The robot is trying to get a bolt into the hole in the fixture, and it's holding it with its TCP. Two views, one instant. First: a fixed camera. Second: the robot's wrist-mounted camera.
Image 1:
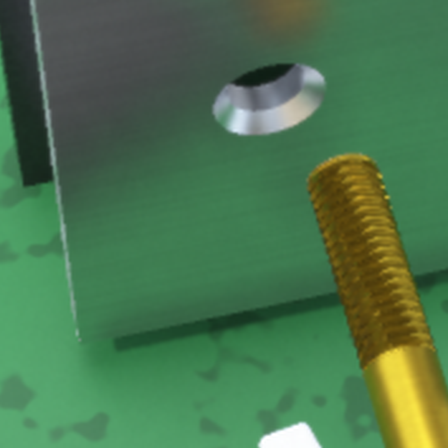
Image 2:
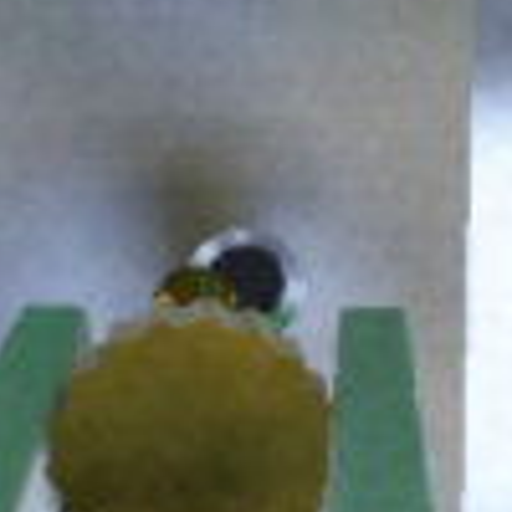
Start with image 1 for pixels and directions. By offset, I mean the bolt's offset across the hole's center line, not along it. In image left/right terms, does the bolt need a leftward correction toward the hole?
Yes
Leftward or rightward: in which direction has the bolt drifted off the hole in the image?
Rightward
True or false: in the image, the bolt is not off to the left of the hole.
True
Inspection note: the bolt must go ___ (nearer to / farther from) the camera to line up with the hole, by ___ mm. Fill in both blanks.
Nearer to, 1.8 mm
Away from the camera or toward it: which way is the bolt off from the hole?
away
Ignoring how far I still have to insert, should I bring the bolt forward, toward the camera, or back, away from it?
I should bring it forward.
